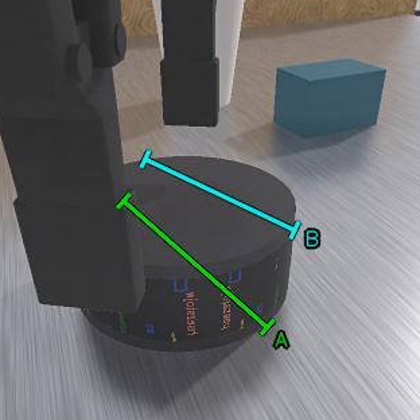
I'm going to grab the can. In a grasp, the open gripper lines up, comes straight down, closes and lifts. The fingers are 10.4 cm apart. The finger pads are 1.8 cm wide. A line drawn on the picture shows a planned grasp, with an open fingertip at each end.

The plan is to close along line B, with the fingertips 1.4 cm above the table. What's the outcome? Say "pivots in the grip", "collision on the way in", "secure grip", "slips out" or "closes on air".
collision on the way in
